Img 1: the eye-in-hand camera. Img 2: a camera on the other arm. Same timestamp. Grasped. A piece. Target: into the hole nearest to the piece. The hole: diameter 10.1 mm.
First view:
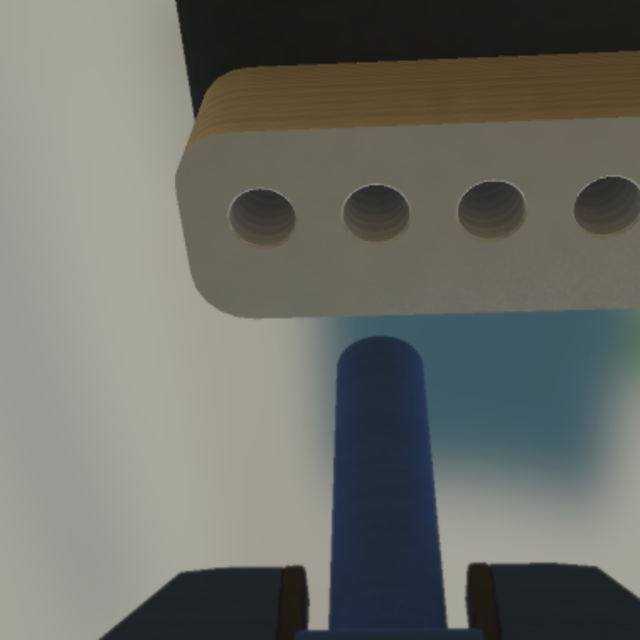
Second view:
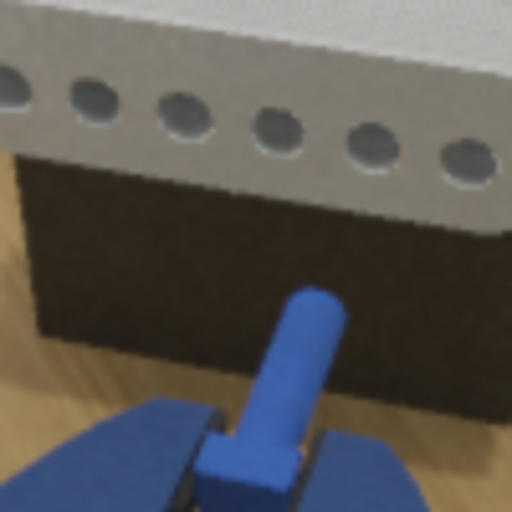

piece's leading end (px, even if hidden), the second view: (318, 308)
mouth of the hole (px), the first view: (376, 215)
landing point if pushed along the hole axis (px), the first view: (374, 189)
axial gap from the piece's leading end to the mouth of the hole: 0.0391 m
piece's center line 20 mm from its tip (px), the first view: (384, 504)
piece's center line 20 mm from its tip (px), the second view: (286, 392)
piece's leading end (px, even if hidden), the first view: (379, 361)
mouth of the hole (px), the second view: (371, 148)

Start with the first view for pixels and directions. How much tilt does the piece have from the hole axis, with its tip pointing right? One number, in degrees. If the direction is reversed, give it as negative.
0.0
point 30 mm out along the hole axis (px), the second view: (331, 251)

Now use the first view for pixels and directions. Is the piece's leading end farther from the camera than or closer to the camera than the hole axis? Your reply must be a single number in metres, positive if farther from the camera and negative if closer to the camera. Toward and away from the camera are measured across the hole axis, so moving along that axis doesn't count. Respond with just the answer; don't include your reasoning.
-0.0046

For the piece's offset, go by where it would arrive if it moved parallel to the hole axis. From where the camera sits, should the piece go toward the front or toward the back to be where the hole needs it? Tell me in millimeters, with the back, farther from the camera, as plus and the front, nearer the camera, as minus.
+4.6 mm
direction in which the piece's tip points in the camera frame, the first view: [0.02, -0.57, 0.82]
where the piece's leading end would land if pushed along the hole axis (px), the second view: (371, 169)
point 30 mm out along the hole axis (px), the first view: (380, 341)
